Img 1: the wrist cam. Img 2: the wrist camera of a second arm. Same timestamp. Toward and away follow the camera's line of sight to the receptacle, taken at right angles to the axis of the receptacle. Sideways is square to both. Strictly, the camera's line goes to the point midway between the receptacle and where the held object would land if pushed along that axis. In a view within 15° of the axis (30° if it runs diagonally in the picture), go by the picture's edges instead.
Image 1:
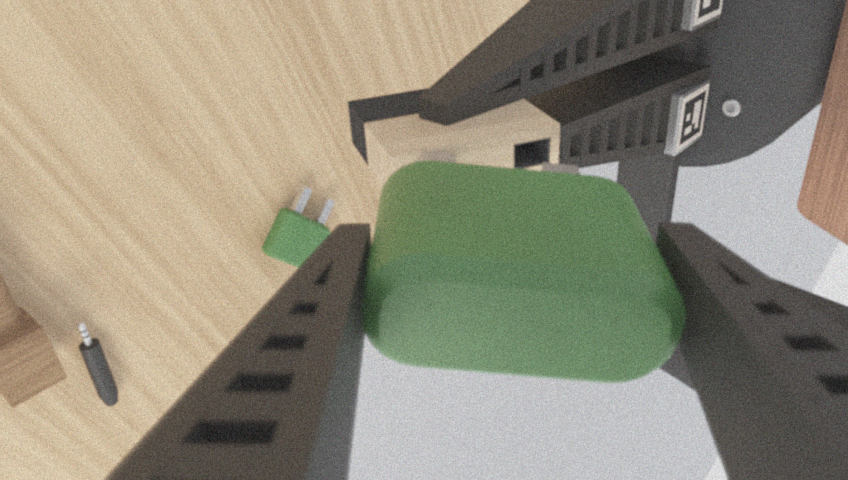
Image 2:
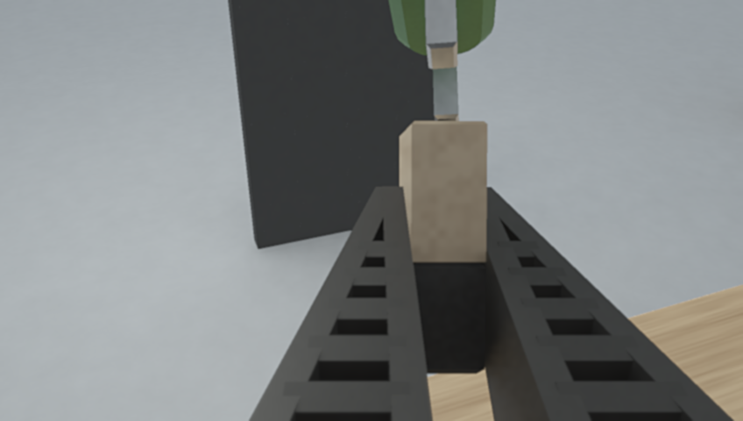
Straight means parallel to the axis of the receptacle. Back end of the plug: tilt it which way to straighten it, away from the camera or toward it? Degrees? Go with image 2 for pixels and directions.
Toward the camera, 20°

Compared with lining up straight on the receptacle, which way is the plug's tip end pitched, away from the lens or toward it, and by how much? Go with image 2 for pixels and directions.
Toward the lens, 20°

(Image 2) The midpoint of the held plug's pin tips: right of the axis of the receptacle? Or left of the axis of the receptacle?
right

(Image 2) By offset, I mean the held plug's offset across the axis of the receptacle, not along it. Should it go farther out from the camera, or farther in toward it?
Farther out from the camera, 1.5 mm.

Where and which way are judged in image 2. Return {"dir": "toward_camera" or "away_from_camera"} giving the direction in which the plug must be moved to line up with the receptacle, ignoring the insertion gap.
{"dir": "away_from_camera"}

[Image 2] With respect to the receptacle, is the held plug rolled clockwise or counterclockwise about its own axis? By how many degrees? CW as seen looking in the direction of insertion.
clockwise, 8°

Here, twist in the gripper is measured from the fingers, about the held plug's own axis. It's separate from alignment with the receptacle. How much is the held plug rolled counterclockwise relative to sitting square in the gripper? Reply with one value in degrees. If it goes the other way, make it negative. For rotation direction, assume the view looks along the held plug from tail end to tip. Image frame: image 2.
-6
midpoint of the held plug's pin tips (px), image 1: (497, 167)
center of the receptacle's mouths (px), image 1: (479, 164)
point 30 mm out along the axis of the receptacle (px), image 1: (555, 239)
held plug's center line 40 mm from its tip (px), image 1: (517, 293)
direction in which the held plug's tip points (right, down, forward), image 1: [0.02, -0.51, 0.86]
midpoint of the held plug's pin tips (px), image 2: (445, 95)
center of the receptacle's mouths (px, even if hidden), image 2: (435, 128)
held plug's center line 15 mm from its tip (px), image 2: (442, 9)
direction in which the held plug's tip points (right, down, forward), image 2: [0.00, 0.96, -0.28]
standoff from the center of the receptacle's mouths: 4.9 mm
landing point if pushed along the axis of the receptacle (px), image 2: (444, 128)
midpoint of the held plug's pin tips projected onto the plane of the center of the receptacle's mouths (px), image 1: (486, 157)

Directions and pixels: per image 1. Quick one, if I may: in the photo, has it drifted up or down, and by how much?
Up, 2.0 mm
